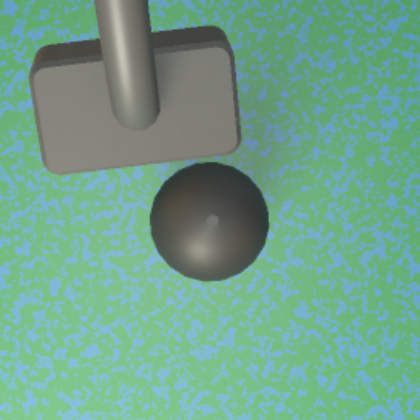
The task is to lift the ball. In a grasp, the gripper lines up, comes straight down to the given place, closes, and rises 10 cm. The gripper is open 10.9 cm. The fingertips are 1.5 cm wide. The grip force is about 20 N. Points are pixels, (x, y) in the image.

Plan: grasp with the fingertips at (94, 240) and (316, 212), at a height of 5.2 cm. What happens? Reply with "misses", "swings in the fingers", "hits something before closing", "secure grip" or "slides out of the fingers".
slides out of the fingers
